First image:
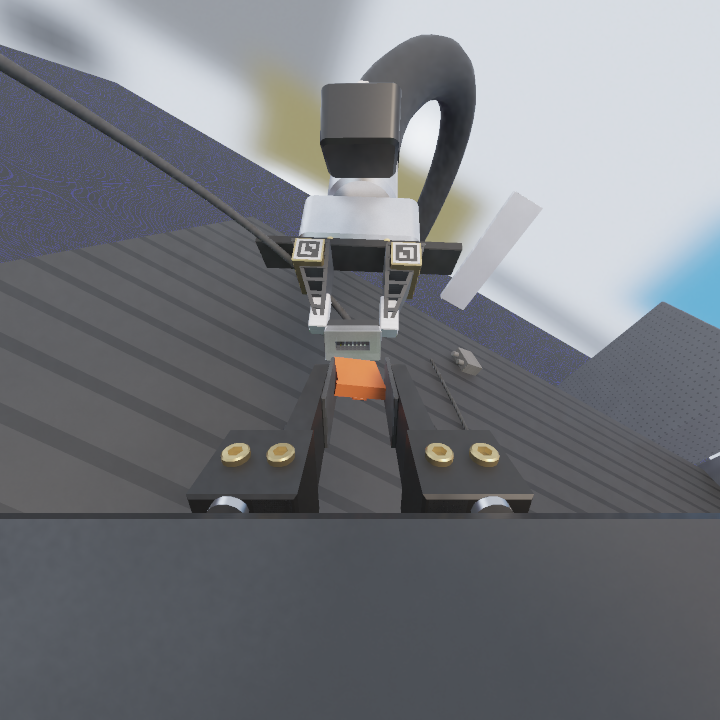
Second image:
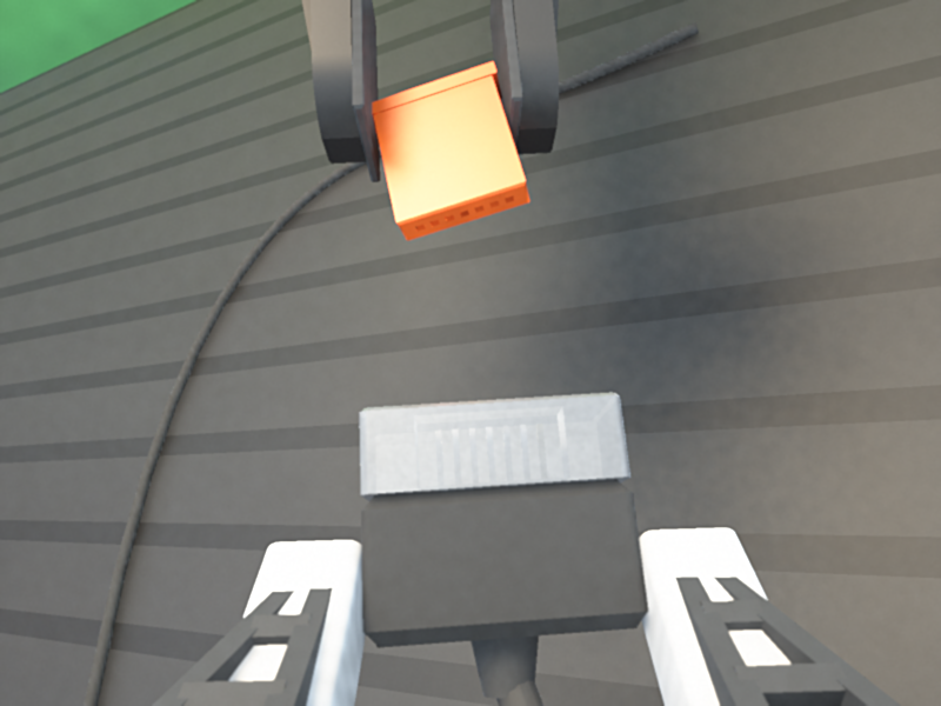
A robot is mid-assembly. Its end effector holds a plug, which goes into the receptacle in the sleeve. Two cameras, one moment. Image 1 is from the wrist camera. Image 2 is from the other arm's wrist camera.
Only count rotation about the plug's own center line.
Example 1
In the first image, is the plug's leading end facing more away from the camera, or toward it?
away
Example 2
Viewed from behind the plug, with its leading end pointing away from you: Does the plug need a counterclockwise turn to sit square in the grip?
yes
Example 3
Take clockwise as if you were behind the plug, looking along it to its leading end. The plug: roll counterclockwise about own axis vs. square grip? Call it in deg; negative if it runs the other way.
-12
